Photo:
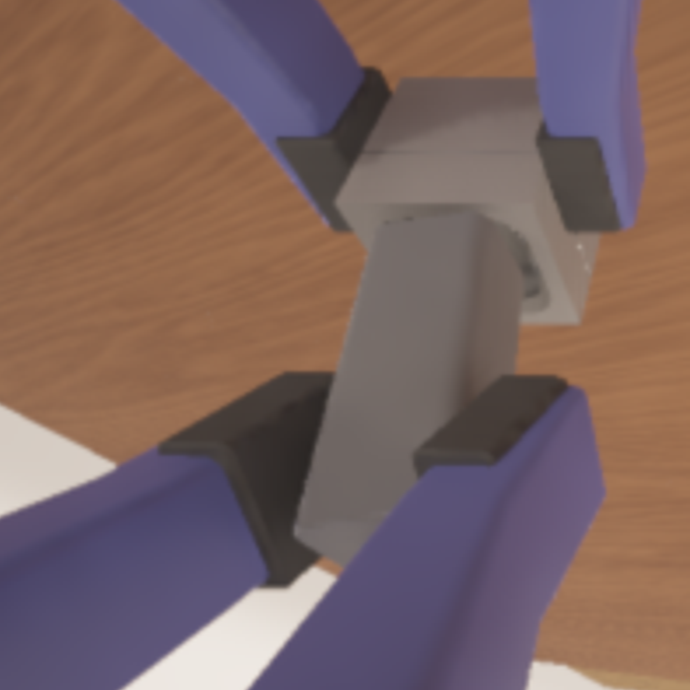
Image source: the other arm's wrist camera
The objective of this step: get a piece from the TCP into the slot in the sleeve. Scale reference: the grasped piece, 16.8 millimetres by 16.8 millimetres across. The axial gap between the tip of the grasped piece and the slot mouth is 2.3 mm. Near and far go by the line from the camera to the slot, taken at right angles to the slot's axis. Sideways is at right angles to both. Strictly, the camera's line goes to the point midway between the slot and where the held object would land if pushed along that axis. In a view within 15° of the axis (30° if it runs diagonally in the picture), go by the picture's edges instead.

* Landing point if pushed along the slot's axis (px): (457, 246)
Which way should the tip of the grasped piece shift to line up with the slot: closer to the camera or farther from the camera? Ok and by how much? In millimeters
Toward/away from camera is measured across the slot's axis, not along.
Farther, 4.5 mm
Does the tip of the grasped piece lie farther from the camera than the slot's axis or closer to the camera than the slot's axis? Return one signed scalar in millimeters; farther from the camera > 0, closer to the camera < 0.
-4.5
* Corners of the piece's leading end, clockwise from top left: (365, 224), (487, 207), (530, 286), (422, 302)
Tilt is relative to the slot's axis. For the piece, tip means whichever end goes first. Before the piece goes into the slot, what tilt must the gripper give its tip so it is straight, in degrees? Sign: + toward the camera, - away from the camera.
+5°
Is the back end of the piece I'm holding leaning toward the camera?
Yes.
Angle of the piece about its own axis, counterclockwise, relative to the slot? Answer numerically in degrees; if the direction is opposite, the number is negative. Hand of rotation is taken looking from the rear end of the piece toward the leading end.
+3
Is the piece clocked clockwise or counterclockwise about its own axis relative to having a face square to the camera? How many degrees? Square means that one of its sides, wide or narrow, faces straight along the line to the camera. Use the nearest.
Counterclockwise, 30°
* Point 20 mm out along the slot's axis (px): (431, 376)
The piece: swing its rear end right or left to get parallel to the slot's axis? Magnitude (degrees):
Left, 7°
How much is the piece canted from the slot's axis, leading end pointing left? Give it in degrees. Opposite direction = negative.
+7
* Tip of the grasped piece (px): (452, 257)
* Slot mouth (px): (469, 269)
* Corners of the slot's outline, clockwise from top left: (383, 227), (509, 227), (544, 307), (434, 307)
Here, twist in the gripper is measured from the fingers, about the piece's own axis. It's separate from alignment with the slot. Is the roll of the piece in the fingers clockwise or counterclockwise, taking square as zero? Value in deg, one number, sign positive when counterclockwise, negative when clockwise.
-4
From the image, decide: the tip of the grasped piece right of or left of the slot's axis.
Left
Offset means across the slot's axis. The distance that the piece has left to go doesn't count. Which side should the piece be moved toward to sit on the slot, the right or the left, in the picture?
right
